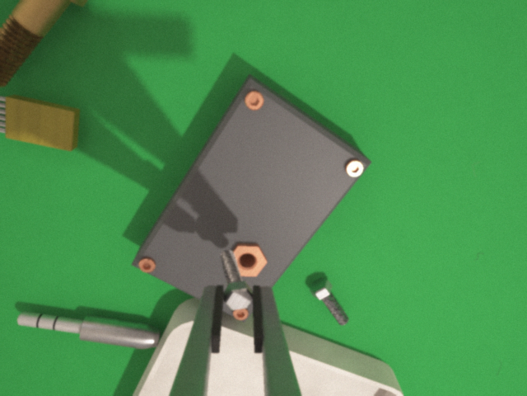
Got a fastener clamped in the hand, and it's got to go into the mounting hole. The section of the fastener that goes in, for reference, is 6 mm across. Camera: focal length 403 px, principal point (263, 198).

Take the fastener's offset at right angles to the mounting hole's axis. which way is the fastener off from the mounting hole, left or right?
left

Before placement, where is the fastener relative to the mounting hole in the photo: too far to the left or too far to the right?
It's too far to the left.

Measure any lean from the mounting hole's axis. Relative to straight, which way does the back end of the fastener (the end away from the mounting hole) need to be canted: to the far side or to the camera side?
Camera side

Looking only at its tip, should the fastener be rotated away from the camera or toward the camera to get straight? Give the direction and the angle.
Away from the camera, 7°

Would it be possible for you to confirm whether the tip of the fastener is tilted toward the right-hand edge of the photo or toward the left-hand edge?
It is tilted toward the left-hand edge.

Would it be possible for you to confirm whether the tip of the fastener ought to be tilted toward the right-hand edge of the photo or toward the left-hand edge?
It ought to be tilted toward the right-hand edge.

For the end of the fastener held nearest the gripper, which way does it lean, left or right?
right

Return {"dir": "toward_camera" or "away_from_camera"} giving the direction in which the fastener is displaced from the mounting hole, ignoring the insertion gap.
{"dir": "toward_camera"}

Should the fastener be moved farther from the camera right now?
Yes
